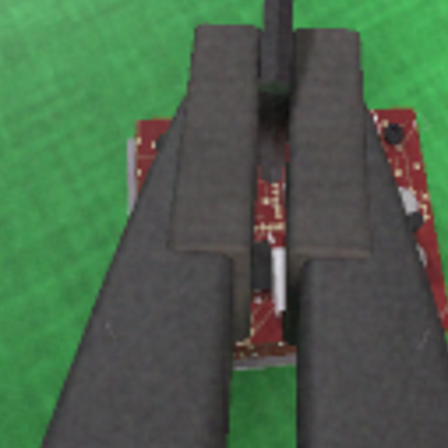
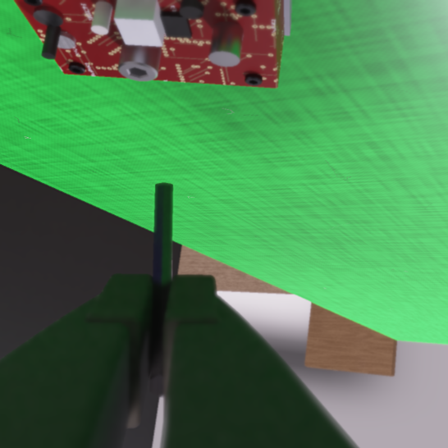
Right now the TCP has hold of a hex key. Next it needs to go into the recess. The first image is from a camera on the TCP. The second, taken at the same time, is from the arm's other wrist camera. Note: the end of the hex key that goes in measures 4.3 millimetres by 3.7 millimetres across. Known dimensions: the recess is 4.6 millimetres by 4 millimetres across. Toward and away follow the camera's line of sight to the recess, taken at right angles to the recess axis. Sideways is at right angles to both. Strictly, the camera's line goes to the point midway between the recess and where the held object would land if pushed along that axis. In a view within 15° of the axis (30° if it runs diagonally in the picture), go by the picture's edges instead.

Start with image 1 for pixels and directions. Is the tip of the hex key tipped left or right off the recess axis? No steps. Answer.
right
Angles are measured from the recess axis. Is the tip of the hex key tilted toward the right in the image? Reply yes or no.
yes
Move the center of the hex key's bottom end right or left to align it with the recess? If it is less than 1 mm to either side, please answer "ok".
right
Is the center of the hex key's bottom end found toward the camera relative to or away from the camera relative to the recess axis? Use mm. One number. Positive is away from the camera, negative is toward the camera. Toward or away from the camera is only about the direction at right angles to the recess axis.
-10
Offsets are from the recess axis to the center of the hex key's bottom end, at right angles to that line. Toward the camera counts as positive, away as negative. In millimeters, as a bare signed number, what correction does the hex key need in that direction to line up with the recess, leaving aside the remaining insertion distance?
-10
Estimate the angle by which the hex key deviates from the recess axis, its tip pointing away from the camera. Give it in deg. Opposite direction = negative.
4
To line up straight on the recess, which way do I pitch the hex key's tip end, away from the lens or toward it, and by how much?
Toward the lens, 4°
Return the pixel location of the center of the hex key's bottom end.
(272, 171)
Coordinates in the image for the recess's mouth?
(309, 186)
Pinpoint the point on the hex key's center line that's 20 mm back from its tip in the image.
(273, 128)
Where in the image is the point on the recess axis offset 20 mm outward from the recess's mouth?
(330, 151)
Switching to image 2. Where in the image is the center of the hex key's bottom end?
(164, 185)
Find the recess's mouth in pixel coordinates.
(137, 72)
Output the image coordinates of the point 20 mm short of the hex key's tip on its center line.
(162, 280)
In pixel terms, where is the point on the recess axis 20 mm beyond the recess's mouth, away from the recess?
(123, 156)
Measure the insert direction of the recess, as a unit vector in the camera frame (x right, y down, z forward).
[0.14, -0.97, 0.22]
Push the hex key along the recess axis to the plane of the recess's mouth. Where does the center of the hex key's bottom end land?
(183, 65)
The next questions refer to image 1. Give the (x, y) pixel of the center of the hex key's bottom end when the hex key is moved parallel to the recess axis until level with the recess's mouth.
(250, 218)
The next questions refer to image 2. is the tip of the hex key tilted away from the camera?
yes
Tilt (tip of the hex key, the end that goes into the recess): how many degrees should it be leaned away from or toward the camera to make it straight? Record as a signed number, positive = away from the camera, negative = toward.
-2°
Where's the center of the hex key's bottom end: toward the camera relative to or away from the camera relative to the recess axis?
toward
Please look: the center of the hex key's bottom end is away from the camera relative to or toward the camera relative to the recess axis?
toward
